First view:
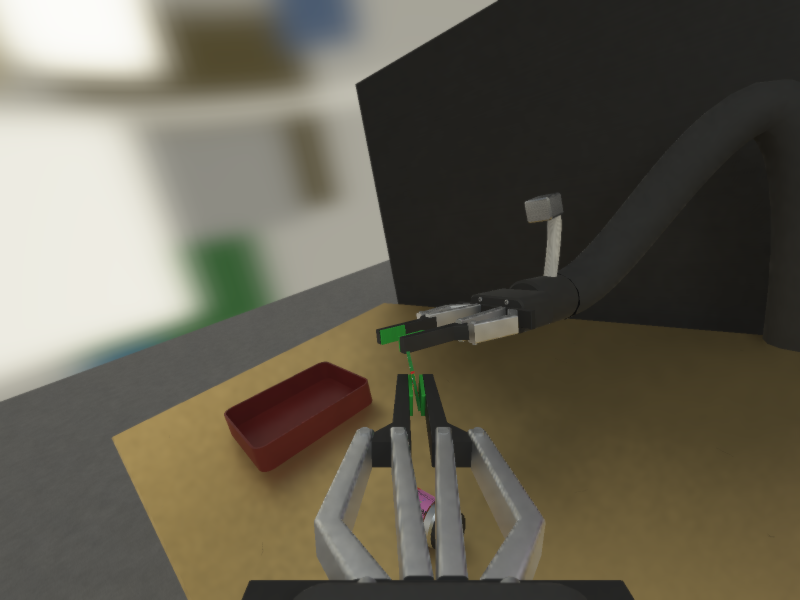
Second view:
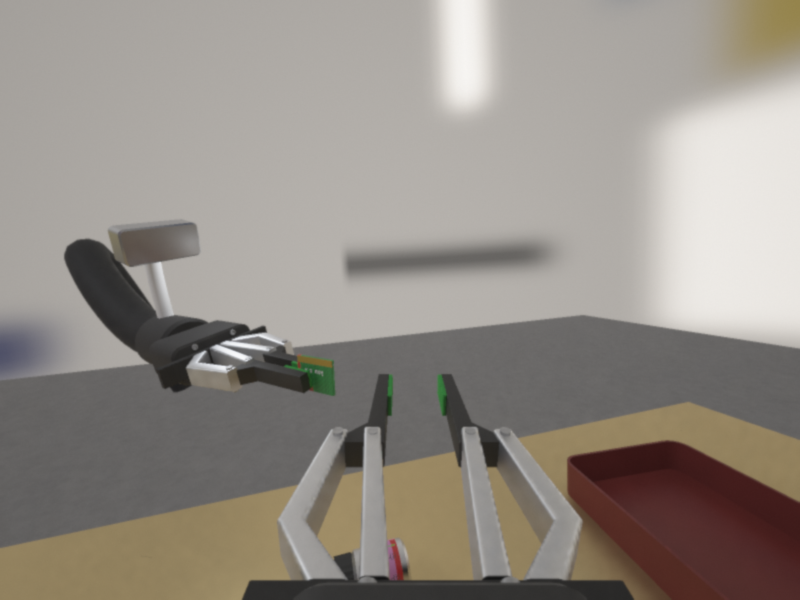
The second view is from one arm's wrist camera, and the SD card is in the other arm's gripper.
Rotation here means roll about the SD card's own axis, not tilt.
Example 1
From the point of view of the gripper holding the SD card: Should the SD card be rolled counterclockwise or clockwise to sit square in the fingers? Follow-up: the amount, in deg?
11° clockwise
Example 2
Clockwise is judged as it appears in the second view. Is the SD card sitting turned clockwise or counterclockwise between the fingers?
clockwise
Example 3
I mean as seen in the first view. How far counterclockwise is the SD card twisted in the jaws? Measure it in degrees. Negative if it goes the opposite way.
11
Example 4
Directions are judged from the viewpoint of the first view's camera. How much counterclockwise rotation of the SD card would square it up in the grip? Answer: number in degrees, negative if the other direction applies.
-11
